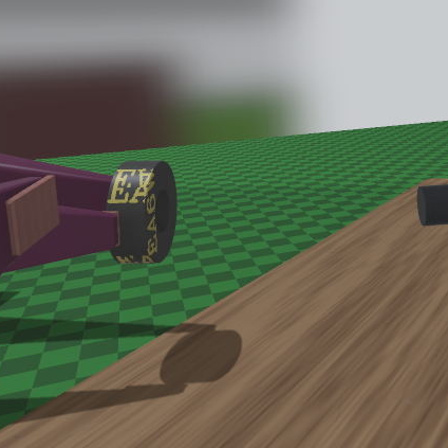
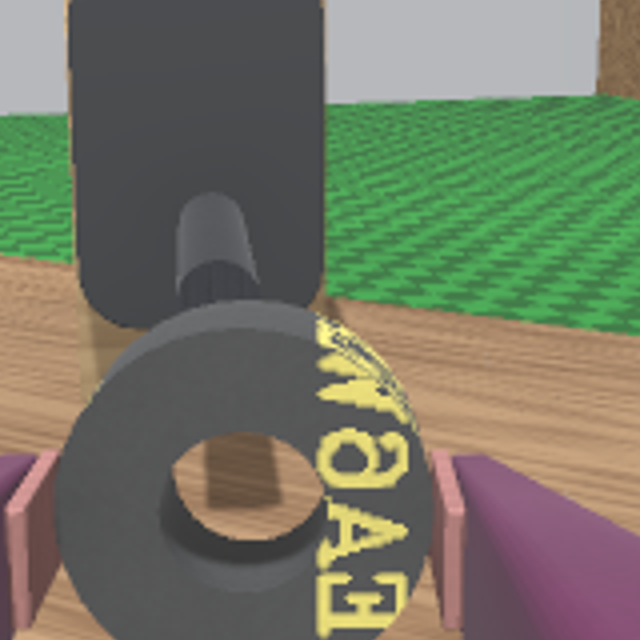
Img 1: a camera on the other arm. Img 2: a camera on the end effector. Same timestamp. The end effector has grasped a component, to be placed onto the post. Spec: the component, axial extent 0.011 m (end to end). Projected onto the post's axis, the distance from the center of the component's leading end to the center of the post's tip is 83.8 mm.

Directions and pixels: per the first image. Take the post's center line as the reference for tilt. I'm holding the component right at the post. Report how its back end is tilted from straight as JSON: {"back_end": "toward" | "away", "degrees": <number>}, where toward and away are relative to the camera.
{"back_end": "away", "degrees": 5.0}

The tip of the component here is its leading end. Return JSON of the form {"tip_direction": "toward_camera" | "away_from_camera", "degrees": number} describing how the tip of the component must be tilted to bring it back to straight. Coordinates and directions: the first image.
{"tip_direction": "away_from_camera", "degrees": 5.0}

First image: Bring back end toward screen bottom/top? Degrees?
Toward screen bottom, 3.5°

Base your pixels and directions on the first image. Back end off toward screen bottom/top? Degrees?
Toward screen top, 3.5°

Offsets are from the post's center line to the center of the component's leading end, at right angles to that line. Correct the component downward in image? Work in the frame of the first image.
Yes

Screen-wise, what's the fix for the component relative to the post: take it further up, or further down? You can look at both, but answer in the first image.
Take it further down on the screen.

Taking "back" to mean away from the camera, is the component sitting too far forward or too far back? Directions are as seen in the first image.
too far forward

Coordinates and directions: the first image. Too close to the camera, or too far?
Too close.
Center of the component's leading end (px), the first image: [162, 211]
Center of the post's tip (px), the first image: [421, 206]
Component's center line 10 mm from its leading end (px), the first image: [130, 211]
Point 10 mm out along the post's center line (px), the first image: [391, 208]
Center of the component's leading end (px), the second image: [250, 468]
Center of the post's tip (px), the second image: [218, 301]
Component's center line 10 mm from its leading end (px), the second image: [244, 507]
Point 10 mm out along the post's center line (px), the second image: [220, 318]
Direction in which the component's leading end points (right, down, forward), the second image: [0.00, -0.19, 0.98]
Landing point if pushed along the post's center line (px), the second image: [225, 269]
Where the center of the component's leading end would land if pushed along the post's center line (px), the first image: [421, 191]

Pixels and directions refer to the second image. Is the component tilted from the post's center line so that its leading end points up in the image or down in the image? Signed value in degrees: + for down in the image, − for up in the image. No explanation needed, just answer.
2.1

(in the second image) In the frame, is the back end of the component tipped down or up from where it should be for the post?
up

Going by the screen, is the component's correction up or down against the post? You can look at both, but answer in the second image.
The correction is down on the screen.

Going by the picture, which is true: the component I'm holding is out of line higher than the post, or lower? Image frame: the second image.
higher
